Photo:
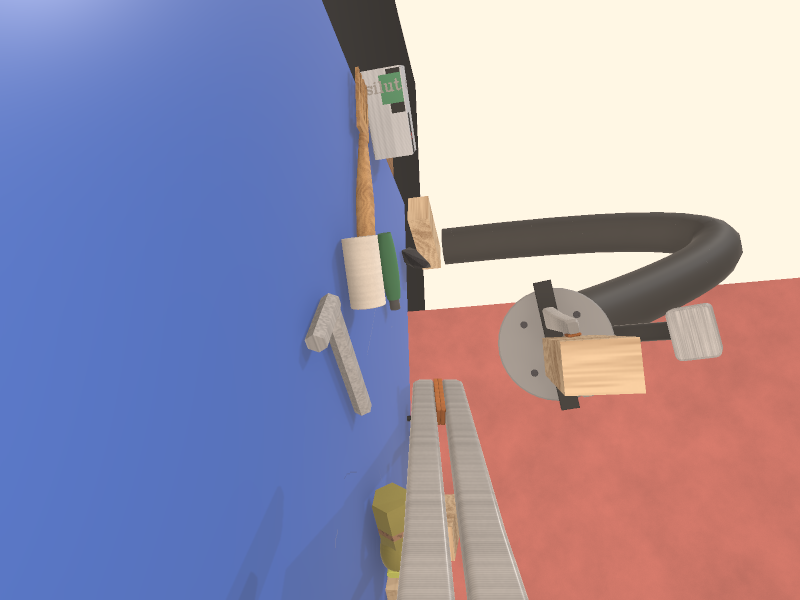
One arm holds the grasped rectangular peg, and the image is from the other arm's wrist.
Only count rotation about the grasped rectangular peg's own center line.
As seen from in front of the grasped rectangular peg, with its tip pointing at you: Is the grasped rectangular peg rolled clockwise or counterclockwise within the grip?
clockwise
